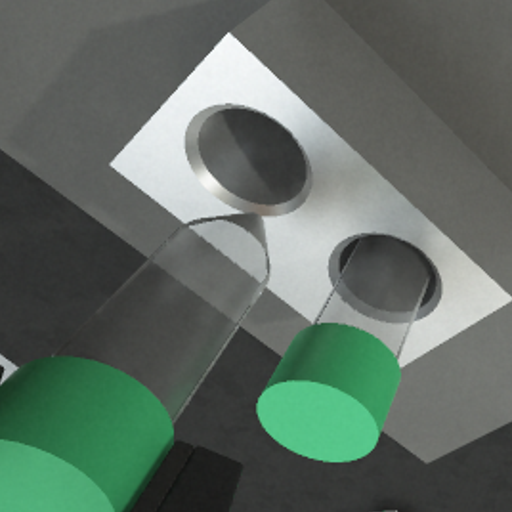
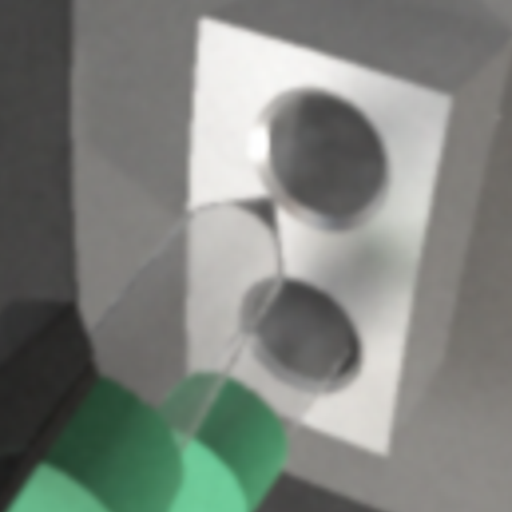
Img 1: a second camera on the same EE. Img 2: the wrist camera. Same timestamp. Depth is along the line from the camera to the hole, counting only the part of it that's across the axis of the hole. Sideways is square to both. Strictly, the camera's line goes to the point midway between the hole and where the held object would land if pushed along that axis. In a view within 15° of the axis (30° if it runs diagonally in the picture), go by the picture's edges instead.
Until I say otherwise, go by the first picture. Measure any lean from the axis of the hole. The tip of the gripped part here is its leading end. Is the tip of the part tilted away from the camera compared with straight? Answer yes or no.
yes

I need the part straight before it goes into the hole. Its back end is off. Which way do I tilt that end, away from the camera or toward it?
Away from the camera.

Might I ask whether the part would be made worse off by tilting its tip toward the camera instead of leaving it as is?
No

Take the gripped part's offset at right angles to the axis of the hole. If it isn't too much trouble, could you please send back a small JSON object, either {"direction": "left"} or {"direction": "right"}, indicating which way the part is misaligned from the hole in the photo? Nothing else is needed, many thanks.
{"direction": "right"}

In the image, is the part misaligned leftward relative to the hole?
No

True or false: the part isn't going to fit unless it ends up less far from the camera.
True

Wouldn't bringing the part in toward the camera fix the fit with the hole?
Yes

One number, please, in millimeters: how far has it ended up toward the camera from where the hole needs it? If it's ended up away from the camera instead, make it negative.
-7 mm
